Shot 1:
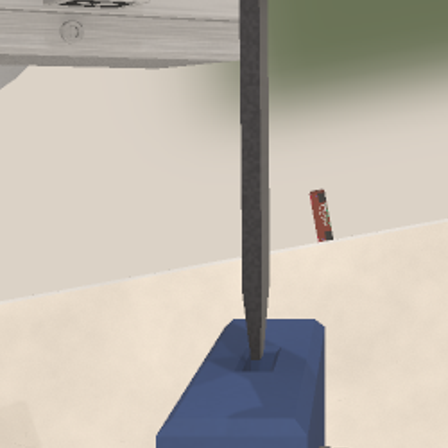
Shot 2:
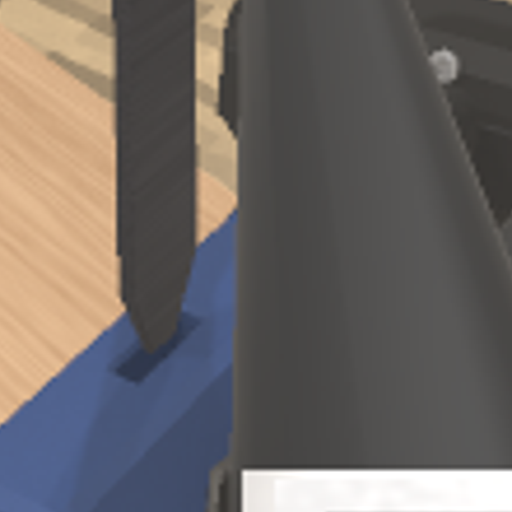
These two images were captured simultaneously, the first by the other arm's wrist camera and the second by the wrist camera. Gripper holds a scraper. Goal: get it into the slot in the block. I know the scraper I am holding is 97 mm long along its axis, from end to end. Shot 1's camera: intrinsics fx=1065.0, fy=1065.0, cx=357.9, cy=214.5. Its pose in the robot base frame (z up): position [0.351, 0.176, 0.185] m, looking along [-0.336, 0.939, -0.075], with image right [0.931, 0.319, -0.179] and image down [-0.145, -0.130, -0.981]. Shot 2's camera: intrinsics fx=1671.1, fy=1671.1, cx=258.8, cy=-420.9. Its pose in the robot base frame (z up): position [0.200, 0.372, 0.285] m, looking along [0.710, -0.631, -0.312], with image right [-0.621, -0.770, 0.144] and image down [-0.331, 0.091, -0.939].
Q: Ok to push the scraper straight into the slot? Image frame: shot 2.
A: Yes. It's lined up and straight, so guide it straight in.
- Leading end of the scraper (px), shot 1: [257, 356]
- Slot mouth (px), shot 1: [259, 358]
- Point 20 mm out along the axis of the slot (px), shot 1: [257, 179]
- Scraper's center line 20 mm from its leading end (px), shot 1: [255, 178]
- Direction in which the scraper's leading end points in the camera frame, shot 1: [0.00, 1.00, 0.09]
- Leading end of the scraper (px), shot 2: [159, 341]
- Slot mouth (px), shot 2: [159, 341]
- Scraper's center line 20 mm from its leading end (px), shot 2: [157, 157]
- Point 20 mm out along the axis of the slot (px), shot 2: [156, 157]
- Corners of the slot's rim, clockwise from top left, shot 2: [112, 368], [179, 304], [203, 314], [137, 379]
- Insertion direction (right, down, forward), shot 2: [0.00, 0.98, 0.21]
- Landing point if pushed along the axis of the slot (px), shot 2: [159, 342]
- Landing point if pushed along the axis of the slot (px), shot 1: [257, 357]
